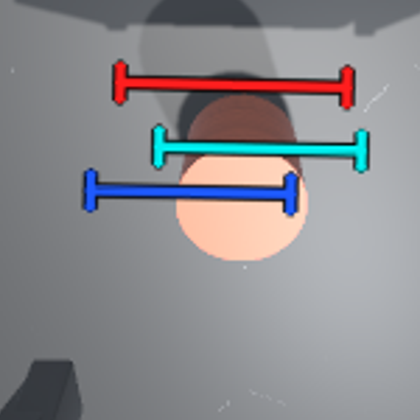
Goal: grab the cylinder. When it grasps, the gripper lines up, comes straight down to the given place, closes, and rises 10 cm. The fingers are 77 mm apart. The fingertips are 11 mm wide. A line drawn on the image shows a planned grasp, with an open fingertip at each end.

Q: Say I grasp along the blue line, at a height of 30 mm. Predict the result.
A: A finger hits the cylinder on the way in.
